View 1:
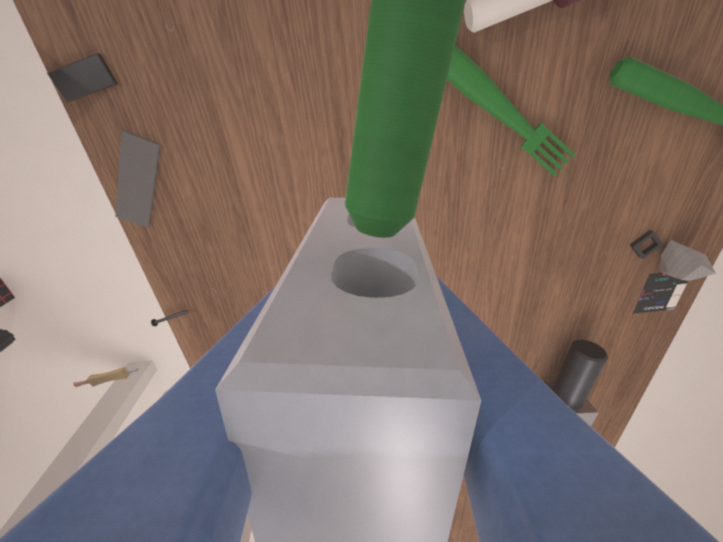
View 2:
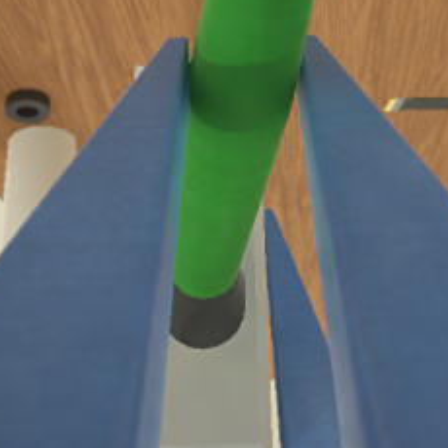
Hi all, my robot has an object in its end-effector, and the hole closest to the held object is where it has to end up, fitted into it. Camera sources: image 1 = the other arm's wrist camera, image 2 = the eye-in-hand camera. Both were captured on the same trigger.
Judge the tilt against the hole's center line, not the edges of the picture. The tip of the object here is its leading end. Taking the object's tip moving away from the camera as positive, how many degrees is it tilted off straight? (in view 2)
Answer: 2°
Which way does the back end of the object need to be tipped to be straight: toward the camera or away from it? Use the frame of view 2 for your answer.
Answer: The back end needs to be tipped away from the camera.
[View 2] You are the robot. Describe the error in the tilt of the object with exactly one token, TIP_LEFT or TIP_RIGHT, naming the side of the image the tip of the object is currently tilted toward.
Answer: TIP_LEFT
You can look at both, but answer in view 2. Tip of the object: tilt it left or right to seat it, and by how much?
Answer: Right by 8°
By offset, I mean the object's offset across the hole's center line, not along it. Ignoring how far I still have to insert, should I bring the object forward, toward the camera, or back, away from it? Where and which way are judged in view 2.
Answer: I should bring it forward.
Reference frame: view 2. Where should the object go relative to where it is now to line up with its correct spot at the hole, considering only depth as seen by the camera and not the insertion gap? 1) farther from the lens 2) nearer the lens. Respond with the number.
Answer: 2
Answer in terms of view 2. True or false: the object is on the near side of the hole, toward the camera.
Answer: False
